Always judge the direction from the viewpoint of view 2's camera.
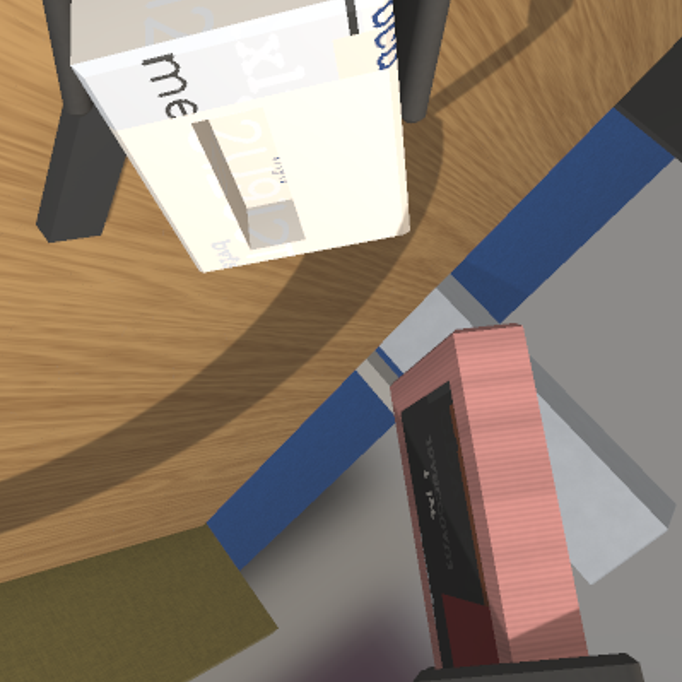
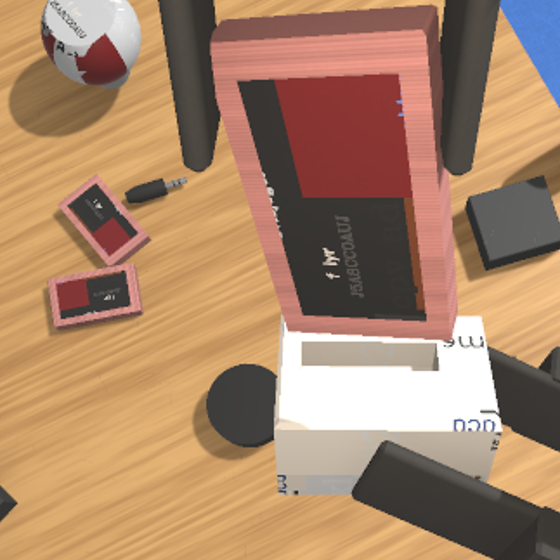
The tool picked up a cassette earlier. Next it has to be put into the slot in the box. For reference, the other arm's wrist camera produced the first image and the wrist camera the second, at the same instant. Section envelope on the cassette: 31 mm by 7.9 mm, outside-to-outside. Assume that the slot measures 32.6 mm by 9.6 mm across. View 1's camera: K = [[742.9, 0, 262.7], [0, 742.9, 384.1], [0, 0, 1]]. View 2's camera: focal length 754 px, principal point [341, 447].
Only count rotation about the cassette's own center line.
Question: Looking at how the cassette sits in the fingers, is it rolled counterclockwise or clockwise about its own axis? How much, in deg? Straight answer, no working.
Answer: 15 deg clockwise
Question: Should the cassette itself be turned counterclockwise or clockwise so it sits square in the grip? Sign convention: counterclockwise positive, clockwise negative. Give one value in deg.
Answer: 15
